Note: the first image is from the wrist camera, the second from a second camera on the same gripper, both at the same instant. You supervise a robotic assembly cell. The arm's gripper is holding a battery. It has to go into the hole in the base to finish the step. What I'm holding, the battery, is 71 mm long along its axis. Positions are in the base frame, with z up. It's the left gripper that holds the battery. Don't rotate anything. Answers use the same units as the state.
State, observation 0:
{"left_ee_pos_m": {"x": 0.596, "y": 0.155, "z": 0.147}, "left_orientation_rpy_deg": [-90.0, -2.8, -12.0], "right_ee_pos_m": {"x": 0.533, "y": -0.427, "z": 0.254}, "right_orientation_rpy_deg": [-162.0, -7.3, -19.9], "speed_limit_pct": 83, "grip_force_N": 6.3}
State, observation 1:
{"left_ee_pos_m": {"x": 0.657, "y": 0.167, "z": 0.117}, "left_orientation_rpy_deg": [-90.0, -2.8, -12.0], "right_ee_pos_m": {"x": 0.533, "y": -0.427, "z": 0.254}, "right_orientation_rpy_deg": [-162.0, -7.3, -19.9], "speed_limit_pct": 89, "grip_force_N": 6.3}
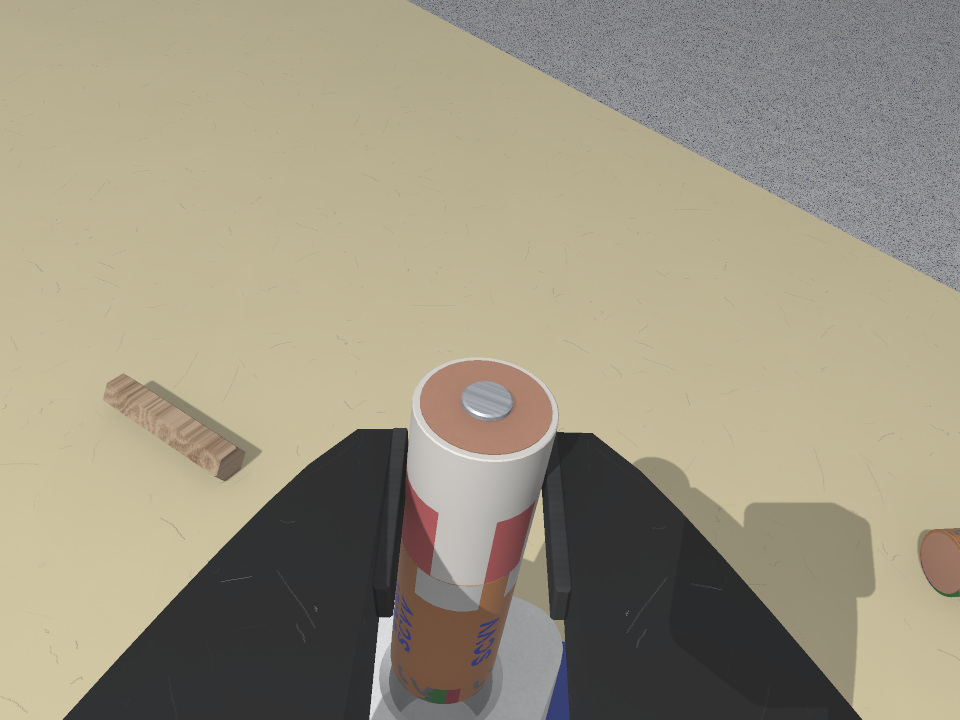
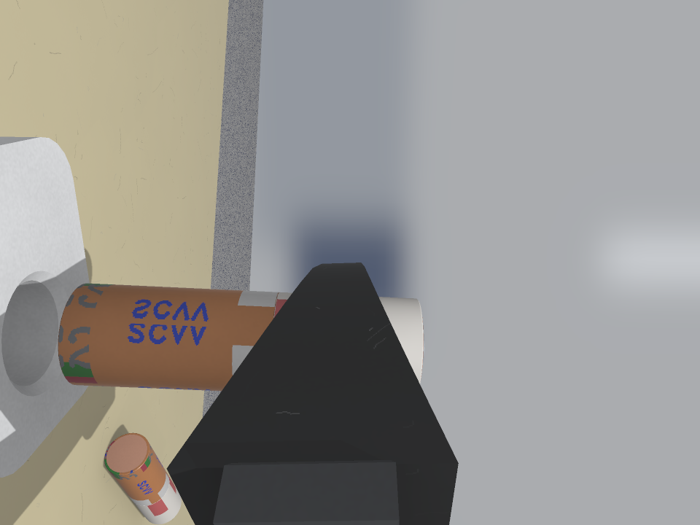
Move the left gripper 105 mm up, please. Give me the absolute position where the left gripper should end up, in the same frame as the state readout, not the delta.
{"x": 0.657, "y": 0.167, "z": 0.222}
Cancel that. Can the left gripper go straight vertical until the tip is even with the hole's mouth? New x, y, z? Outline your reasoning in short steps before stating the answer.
Now at {"x": 0.657, "y": 0.167, "z": 0.117}
Move by {"x": 0.000, "y": 0.000, "z": -0.009}
x: 0.657 + 0.000 = 0.657
y: 0.167 + 0.000 = 0.167
z: 0.117 - 0.009 = 0.108
Final answer: {"x": 0.657, "y": 0.167, "z": 0.108}
